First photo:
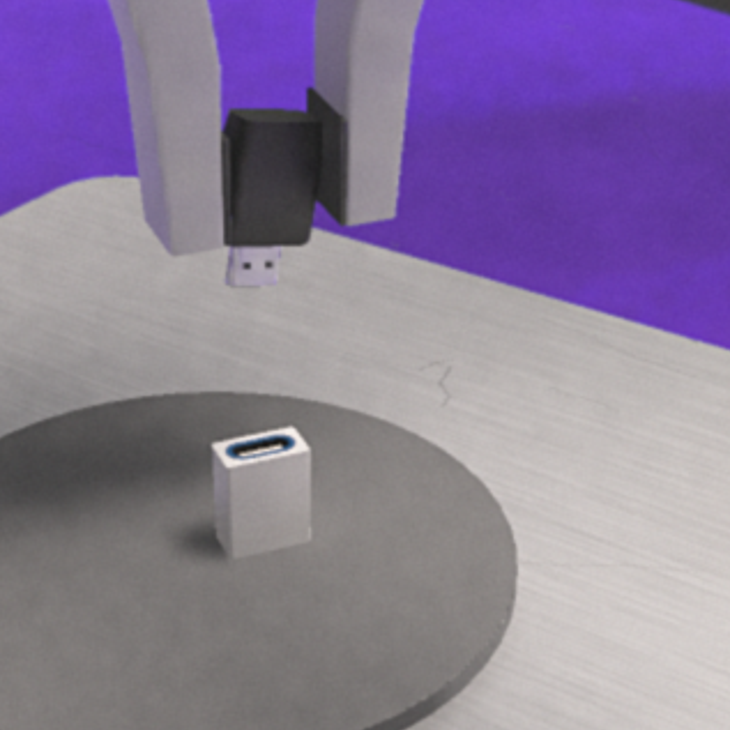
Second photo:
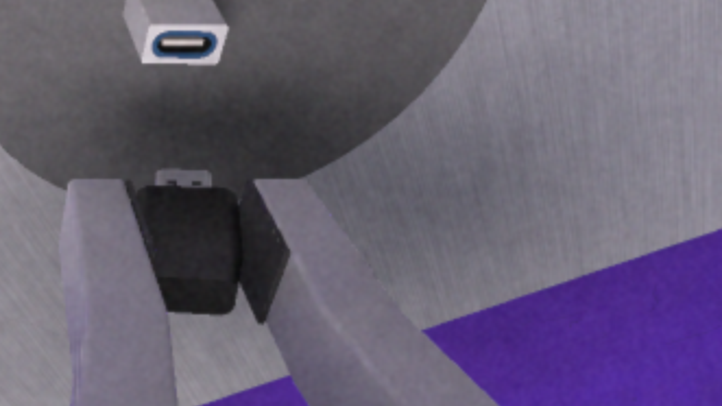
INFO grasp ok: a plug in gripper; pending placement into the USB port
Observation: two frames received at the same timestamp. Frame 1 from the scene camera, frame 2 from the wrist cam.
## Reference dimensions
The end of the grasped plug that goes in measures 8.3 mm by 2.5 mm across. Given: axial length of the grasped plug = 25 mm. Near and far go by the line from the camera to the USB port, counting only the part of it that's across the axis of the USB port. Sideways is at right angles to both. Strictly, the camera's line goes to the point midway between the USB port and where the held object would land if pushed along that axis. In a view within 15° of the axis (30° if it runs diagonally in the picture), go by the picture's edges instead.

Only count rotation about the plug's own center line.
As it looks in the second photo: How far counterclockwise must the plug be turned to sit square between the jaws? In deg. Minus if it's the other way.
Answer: -8
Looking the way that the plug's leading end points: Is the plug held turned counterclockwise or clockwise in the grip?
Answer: counterclockwise
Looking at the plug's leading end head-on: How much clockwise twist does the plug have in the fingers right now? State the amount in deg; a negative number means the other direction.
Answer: +8
